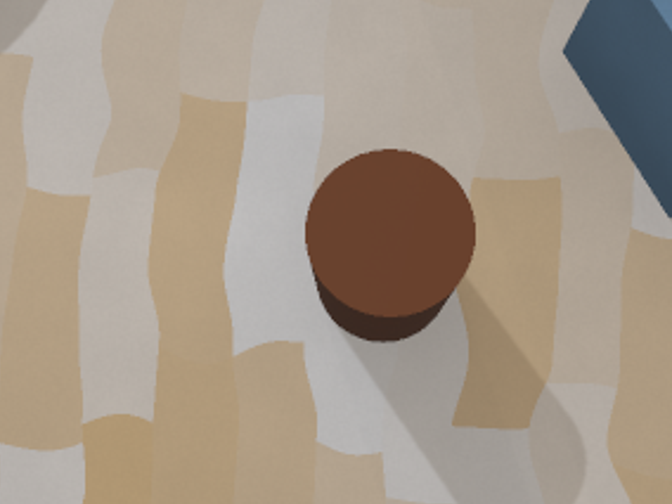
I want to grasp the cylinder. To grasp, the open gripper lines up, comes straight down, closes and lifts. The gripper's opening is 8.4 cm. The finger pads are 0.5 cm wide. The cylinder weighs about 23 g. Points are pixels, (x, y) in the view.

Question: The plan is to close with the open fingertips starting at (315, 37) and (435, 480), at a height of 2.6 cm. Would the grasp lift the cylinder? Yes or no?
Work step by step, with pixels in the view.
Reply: Way in: clear.
The fingers overlap it by 1.6 cm from their tips.
Width at the pads: 2.7 cm
Once gripped, the pads press on it head-on.
Weight: about 23 g
Center of mass: (386, 256), 0.2 cm horizontally from the middle of where it's gripped
The pads can hold that.
Answer: Yes
